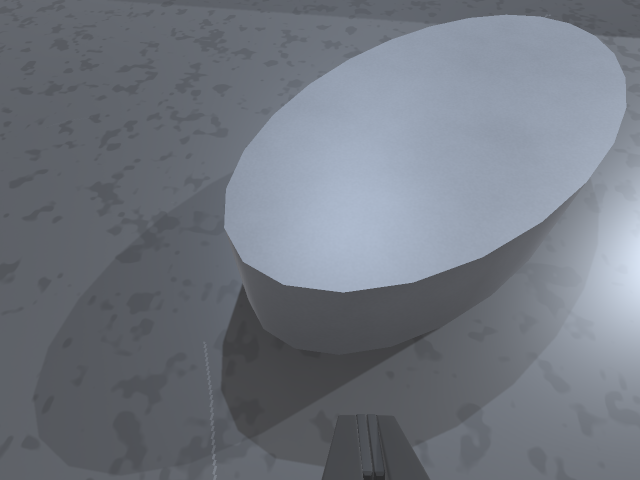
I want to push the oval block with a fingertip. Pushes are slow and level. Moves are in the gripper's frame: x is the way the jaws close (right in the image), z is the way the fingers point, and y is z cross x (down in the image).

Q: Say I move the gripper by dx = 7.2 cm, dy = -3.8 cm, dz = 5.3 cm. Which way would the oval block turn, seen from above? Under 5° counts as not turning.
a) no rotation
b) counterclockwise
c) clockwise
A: a

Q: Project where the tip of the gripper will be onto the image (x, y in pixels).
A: (584, 201)

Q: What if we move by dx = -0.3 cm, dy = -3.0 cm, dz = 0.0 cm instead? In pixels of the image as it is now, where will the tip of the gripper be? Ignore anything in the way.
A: (355, 295)
